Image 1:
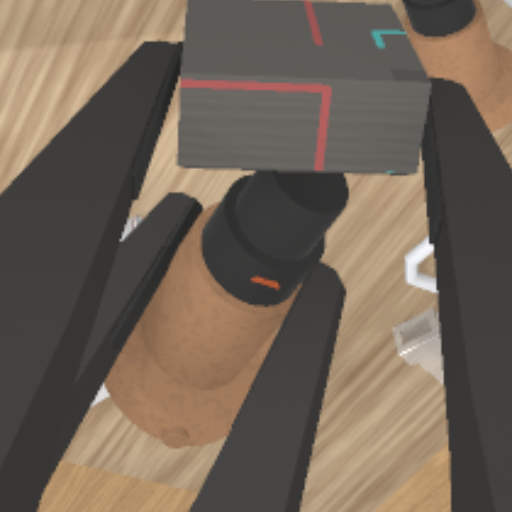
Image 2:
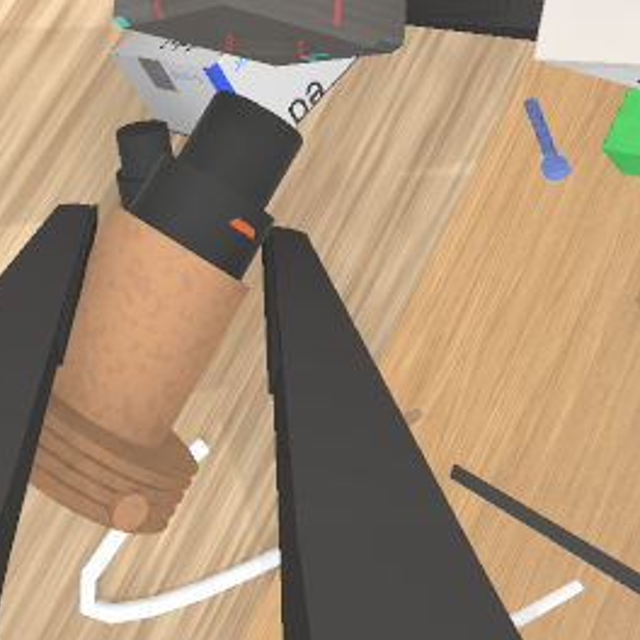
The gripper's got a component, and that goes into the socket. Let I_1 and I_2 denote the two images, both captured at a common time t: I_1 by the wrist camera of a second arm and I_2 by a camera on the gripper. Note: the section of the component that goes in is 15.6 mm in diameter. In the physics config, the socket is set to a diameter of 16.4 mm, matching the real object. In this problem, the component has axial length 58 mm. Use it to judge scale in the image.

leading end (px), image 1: [309, 175]
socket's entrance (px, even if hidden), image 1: [306, 121]
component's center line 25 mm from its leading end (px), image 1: [246, 260]
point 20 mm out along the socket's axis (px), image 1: [296, 223]
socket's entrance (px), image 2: [262, 45]
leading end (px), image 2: [260, 115]
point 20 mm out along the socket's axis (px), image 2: [250, 174]
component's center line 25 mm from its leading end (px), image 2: [177, 256]
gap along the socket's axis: 10.7 mm
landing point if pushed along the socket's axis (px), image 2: [266, 47]
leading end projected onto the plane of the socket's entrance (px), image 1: [315, 119]
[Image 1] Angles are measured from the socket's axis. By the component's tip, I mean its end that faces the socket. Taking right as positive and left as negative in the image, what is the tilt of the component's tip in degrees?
23°
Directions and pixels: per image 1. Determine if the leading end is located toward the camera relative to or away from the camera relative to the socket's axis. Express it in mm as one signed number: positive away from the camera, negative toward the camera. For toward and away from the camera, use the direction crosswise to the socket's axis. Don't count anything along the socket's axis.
0.9
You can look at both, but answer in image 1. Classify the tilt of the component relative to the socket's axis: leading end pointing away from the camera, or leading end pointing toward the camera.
toward
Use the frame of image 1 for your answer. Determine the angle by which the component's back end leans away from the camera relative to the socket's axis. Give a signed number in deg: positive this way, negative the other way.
10
